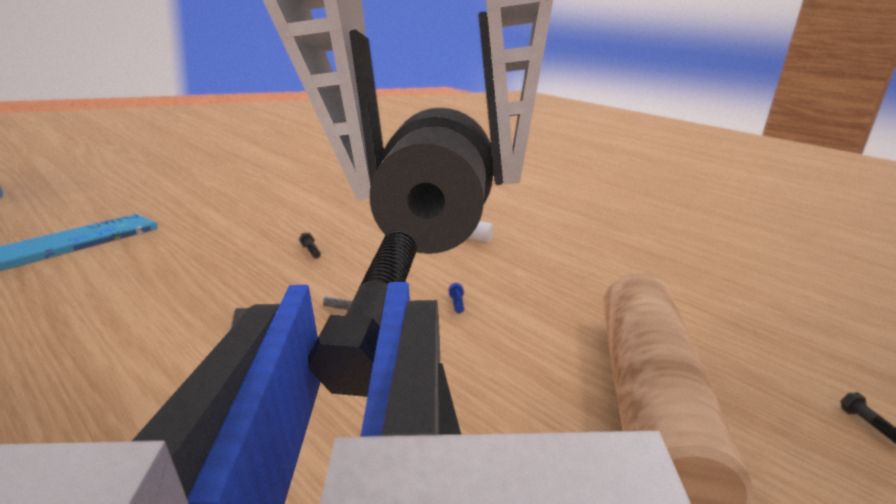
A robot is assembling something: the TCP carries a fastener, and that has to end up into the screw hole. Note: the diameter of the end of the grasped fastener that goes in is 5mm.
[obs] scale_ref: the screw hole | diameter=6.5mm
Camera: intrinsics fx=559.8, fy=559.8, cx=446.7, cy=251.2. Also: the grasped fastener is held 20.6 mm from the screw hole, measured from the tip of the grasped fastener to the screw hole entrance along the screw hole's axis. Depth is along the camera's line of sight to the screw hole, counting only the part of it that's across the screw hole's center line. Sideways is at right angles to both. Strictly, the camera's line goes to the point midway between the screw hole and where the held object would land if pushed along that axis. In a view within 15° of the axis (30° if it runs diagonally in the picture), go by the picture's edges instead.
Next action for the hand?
Tilt the fastener's back end 10° towards the camera, pivoting on its leading end. Shift the fastener 1.2 mm right. Then guide it straight in.
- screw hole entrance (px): (426, 201)
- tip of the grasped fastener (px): (400, 244)
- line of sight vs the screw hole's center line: 19°
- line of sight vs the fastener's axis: 35°
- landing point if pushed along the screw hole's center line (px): (419, 198)
